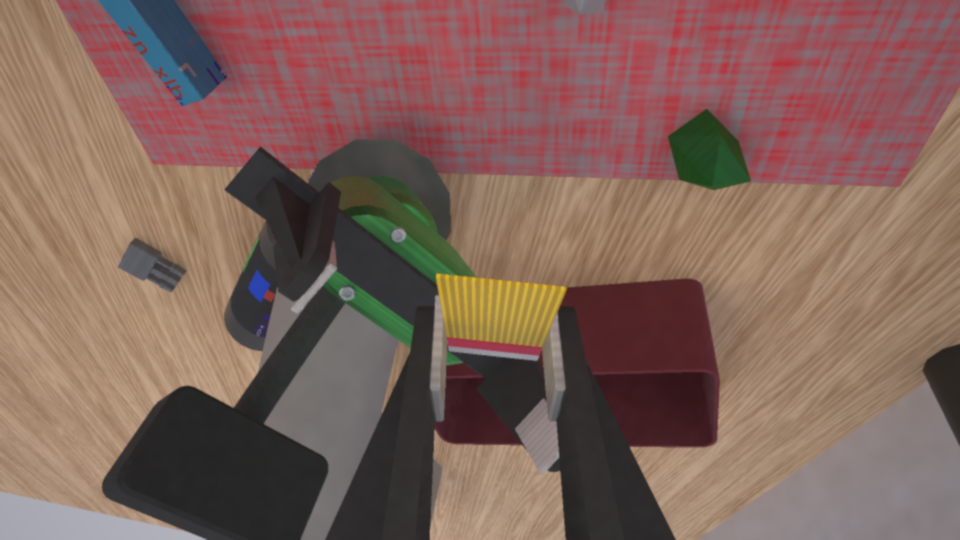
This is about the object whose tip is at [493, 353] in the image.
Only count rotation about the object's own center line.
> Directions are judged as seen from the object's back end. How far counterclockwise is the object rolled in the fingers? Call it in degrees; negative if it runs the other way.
-6

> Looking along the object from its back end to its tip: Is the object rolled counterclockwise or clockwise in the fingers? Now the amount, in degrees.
6 degrees clockwise

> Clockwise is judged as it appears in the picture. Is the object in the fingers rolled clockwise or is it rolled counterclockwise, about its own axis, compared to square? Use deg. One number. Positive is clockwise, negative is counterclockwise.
6

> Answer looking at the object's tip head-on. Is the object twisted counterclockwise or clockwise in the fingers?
Counterclockwise

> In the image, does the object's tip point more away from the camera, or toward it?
Away
